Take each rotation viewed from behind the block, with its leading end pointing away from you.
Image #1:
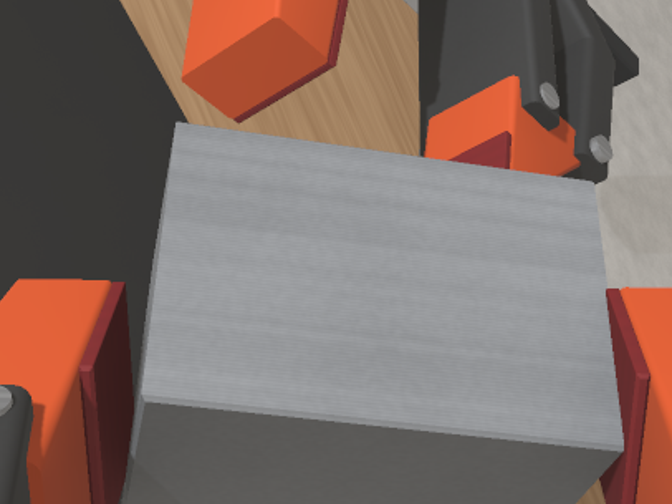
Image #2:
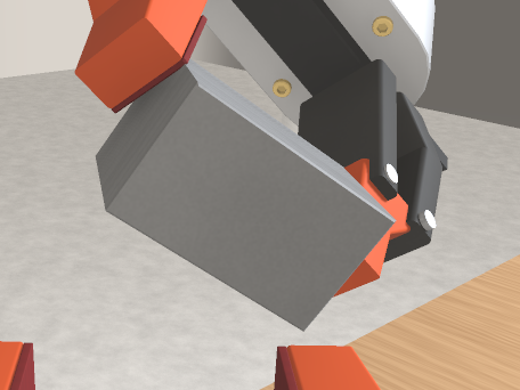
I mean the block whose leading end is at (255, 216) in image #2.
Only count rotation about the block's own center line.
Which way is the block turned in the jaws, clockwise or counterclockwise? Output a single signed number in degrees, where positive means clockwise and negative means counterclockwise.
12

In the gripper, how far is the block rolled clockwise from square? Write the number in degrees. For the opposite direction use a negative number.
12

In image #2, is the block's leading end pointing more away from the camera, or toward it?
Toward
